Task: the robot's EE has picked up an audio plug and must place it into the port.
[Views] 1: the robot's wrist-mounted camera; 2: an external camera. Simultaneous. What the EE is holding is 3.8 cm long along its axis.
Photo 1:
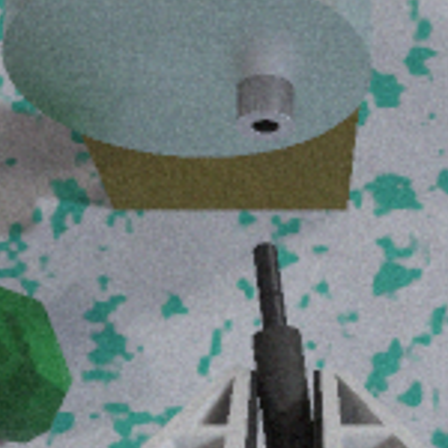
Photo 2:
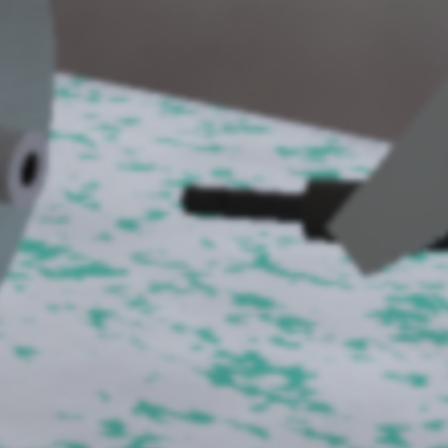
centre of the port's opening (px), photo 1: (265, 126)
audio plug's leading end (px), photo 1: (264, 246)
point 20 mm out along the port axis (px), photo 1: (264, 253)
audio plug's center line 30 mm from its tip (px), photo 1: (290, 443)
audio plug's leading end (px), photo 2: (183, 199)
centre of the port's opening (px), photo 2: (29, 169)
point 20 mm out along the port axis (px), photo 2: (190, 205)
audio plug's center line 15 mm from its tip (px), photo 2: (319, 209)
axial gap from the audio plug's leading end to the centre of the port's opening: 19.1 mm
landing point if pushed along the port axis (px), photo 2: (29, 165)
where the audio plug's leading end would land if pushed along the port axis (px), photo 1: (265, 124)

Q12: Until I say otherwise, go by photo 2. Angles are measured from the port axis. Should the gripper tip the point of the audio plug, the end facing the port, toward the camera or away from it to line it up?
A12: Away from it

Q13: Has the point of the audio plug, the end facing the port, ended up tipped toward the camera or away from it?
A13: Toward the camera

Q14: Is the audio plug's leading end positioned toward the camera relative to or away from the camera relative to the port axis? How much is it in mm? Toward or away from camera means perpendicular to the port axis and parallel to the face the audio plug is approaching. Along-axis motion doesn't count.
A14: toward, 0.2 mm

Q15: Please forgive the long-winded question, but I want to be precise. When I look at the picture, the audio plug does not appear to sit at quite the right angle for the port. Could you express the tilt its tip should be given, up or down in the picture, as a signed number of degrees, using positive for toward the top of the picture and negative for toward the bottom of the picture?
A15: +8°

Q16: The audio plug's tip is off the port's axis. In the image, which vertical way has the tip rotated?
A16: Down
